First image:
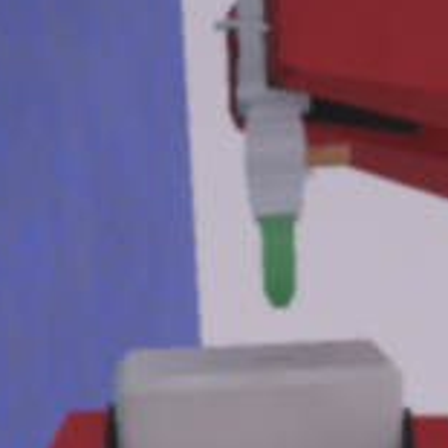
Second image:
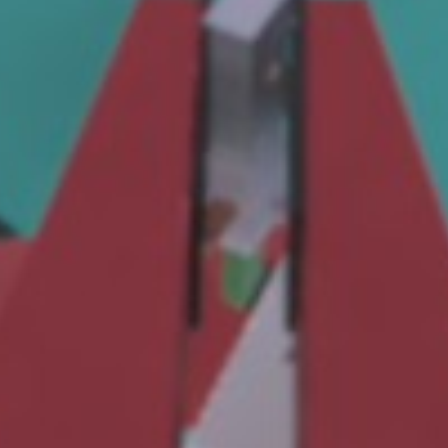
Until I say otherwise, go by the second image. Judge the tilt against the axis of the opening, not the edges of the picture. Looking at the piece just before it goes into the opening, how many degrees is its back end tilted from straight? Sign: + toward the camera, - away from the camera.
+14°

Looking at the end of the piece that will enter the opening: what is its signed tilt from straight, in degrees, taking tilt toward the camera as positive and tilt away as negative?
-14°

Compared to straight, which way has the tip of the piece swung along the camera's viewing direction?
Away from the camera

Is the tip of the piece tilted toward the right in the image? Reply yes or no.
no

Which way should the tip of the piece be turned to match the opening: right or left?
Right

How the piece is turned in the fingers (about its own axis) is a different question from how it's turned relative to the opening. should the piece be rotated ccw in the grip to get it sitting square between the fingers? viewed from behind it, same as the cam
yes

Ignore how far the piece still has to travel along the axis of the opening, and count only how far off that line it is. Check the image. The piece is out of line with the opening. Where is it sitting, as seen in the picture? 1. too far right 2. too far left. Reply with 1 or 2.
2

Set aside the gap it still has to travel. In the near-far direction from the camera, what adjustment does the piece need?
Move it nearer the camera.

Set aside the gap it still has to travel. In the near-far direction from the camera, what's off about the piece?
It's too far from the camera.

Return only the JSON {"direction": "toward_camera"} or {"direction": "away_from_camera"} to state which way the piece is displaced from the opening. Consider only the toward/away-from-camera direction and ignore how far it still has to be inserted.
{"direction": "away_from_camera"}
